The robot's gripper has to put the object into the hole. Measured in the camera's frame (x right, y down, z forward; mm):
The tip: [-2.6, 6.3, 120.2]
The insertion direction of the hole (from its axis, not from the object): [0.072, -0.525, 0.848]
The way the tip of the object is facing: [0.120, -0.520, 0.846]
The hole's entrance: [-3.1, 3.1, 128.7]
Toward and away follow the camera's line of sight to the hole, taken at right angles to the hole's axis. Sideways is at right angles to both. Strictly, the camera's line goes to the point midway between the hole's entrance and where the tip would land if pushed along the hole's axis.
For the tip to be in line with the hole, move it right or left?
left
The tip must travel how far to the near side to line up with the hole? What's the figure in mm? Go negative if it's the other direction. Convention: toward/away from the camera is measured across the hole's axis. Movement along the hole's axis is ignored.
-1.9
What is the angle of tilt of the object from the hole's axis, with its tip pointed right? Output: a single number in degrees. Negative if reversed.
3
